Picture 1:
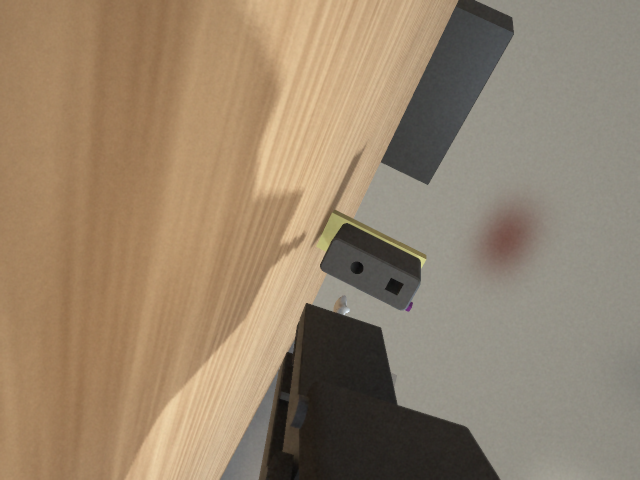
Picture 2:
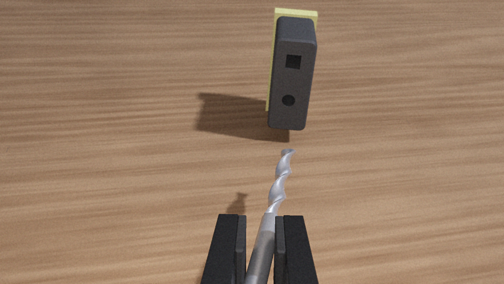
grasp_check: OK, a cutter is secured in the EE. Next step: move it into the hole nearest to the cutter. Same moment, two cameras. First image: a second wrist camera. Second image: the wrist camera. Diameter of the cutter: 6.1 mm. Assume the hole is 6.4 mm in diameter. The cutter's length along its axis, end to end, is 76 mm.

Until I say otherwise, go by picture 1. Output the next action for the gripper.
Swing the cutter's rear end 3 deg left and 8 deg to the far side, pivoting on its leading end. Then guide it straight in.
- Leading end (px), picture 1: (342, 302)
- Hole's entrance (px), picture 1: (356, 267)
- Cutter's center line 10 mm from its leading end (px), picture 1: (341, 310)
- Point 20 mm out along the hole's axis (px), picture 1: (351, 282)
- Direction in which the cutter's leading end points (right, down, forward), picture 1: [0.11, -0.16, 0.98]
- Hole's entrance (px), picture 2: (288, 100)
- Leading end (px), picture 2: (288, 151)
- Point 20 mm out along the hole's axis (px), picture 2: (288, 122)
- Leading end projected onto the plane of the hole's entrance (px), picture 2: (288, 100)
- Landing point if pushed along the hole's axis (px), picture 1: (357, 267)
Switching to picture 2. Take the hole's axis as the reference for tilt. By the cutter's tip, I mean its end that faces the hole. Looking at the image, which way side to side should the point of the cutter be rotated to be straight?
Left
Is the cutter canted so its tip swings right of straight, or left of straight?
Right
